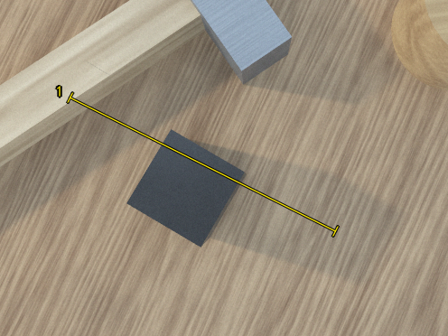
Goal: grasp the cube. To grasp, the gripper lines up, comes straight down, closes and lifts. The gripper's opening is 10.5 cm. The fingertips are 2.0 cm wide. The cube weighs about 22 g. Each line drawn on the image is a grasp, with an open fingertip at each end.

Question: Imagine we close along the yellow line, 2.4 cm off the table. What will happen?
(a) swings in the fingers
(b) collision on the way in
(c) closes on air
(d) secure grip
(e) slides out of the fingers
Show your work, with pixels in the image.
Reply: Open fingertips: [70, 97] and [335, 231]
Way in: clear.
The fingers overlap it by 0.5 cm from their tips.
Width at the pads: 2.9 cm
Once gripped, the pads press on it head-on.
Weight: about 22 g
Center of mass: [191, 187], 0.9 cm horizontally from the middle of where it's gripped
The pads can hold that.
Answer: d
